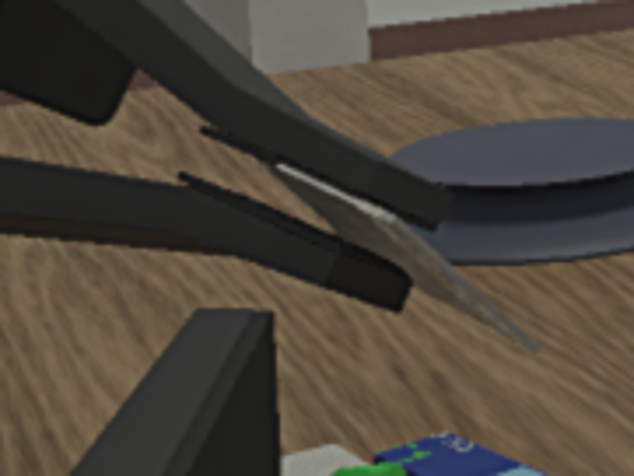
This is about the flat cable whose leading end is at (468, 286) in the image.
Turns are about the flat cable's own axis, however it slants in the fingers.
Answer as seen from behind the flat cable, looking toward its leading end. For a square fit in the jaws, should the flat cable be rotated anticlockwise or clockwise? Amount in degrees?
17° clockwise
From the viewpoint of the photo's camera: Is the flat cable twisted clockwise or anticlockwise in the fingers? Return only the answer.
Clockwise
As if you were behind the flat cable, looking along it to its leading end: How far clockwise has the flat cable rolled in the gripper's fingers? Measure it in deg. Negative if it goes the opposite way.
-17
